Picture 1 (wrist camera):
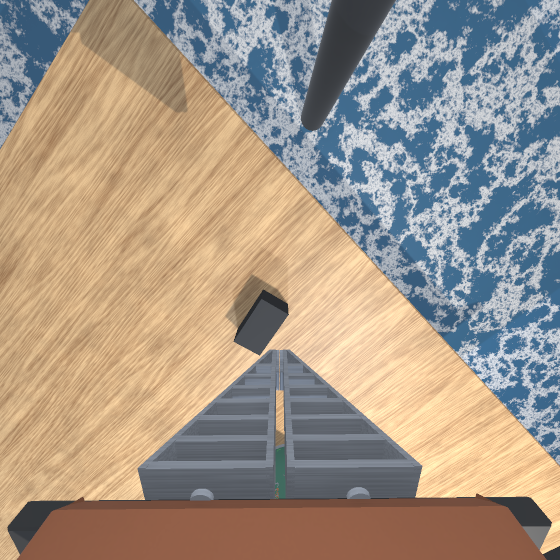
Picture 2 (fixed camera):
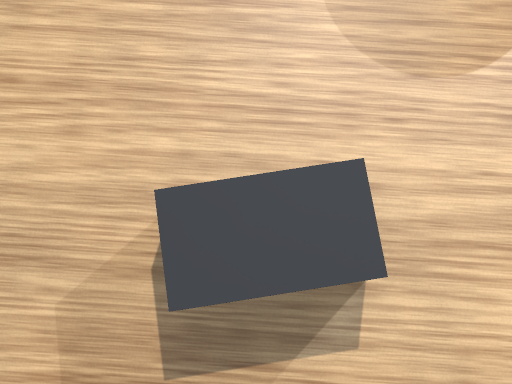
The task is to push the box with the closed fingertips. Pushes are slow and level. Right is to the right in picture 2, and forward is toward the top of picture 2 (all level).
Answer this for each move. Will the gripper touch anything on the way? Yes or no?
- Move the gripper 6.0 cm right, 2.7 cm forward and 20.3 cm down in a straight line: Yes
